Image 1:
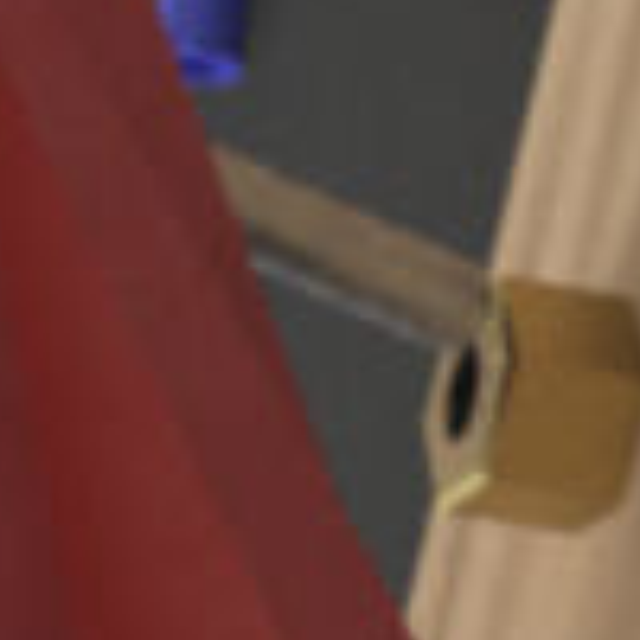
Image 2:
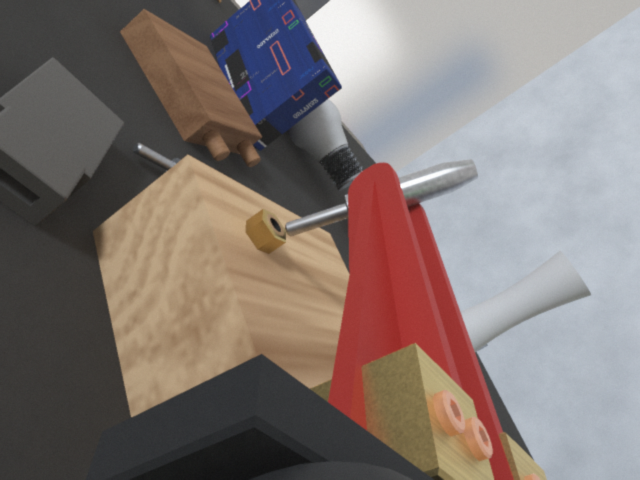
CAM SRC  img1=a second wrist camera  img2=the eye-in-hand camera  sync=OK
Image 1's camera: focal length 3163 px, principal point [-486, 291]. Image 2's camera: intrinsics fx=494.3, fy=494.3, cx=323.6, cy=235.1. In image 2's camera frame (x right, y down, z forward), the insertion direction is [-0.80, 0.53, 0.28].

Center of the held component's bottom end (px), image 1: [472, 314]
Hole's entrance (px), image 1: [463, 392]
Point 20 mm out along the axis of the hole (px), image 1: [16, 312]
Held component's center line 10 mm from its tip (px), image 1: [278, 224]
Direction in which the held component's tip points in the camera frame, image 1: [0.89, 0.39, 0.23]
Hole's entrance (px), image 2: [275, 224]
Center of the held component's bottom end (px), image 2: [286, 230]
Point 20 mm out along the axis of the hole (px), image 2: [335, 182]
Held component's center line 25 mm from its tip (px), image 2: [374, 201]
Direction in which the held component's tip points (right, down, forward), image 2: [-0.94, 0.30, 0.13]
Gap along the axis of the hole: 0.8 mm
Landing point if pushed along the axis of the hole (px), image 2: [284, 231]
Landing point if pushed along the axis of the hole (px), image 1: [490, 318]
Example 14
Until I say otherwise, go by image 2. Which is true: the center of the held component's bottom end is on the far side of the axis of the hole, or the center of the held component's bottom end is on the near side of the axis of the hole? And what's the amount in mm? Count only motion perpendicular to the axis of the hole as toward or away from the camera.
2.5 mm to the far side
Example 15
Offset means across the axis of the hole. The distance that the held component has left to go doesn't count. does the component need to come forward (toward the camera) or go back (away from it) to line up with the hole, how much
forward, 2.5 mm
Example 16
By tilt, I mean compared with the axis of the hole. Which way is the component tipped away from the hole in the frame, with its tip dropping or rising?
rising
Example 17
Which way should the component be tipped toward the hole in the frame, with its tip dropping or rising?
dropping
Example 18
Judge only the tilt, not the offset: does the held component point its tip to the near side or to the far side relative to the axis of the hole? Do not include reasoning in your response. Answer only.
Near side
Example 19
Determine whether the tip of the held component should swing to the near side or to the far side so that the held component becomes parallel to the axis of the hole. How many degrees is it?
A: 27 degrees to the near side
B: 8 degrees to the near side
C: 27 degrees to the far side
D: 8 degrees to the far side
D
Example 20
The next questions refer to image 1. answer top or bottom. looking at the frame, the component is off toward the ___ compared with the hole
top
